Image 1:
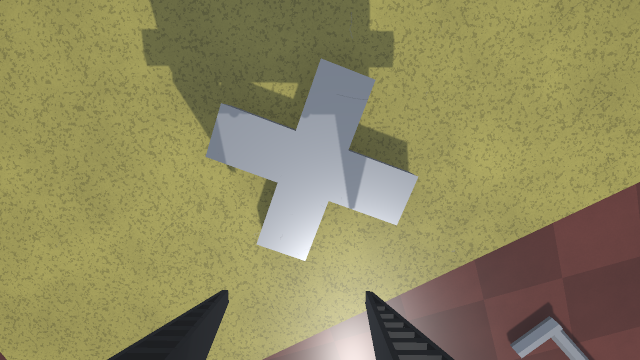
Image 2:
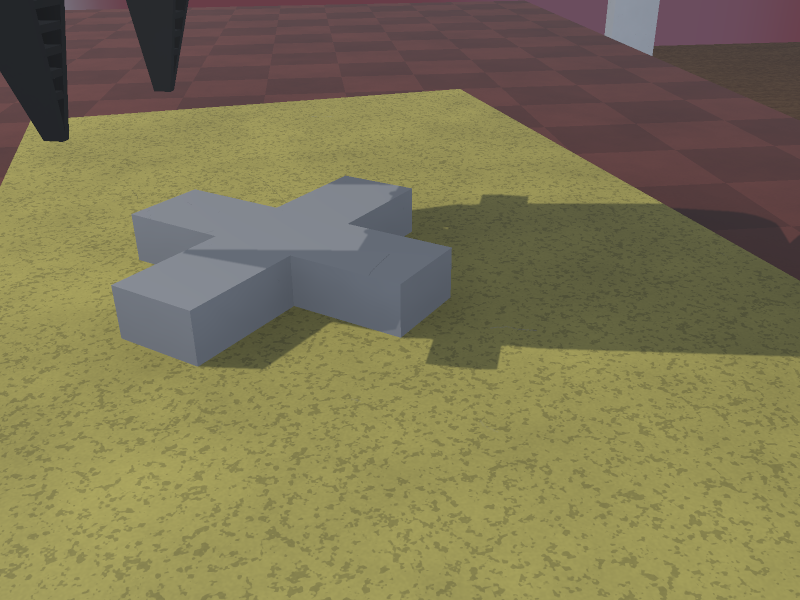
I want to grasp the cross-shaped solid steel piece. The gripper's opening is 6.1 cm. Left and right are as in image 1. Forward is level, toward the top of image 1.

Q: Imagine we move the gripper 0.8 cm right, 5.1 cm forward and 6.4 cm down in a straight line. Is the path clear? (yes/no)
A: no
